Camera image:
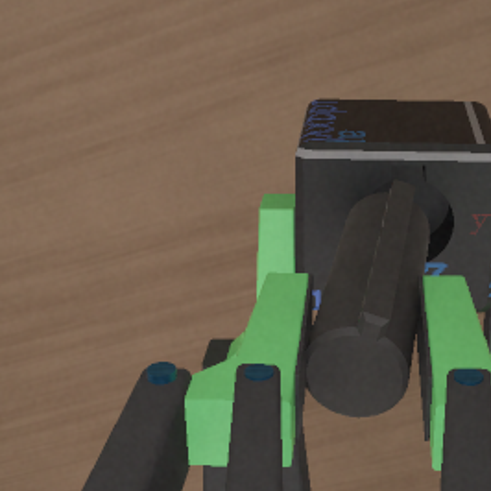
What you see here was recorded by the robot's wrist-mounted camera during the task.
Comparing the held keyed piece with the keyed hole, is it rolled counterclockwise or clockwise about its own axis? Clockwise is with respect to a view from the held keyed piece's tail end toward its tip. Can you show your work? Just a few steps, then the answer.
Across its tip, its midline runs from [352, 217] to [422, 241]
Matched to the keyed hole, that would run from [351, 227] to [424, 231]
So it's rolled about 16° clockwise
Answer: clockwise

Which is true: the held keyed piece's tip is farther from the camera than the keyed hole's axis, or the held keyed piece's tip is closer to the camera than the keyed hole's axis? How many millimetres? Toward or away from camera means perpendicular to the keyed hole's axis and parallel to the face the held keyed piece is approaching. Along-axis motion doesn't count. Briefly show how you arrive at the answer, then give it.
Tip at [387, 229], keyed hole at [406, 223]
Gap along the axis ≈ 3.7 mm
Pushed straight in, it lands at [387, 223]
Its miss has a component of 1.4 px closer to the camera
Scale that way ≈ 4.08 px/mm
Offset = 1.4 / 4.08 = 0.3 mm
Answer: 0.3 mm closer

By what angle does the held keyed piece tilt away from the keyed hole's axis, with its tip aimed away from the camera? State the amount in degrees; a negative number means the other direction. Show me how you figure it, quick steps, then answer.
Tip at [387, 229]
50 mm back along its center line: [360, 348]
If it were straight, that would be at [391, 332]
The difference has a component of 15.6 px farther from the camera
At about 4.88 px/mm, that's 15.6 / 4.88 = 3.2 mm
Its tail end leans asin(3.2 / 50) = 4° that way, so its tip points closer to the camera
Answer: -4

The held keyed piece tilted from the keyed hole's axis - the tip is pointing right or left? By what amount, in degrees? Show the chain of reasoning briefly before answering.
Tip at [387, 229]
50 mm back along its center line: [360, 348]
If it were straight, that would be at [391, 332]
The difference has a component of 31.6 px left
At about 5.52 px/mm, that's 31.6 / 5.52 = 5.7 mm
Its tail end leans asin(5.7 / 50) = 7° that way, so its tip points right
Answer: 7 degrees right

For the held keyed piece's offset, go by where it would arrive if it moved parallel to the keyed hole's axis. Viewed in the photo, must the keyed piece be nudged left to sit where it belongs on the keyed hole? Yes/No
No

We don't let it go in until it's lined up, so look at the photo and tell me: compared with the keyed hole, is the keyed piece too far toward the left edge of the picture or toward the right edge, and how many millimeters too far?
Toward the left edge, 4.3 mm

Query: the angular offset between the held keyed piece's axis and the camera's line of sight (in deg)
26

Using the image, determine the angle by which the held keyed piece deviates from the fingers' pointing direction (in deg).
8

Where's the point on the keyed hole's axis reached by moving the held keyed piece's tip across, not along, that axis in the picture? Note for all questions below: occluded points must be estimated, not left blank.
[406, 229]
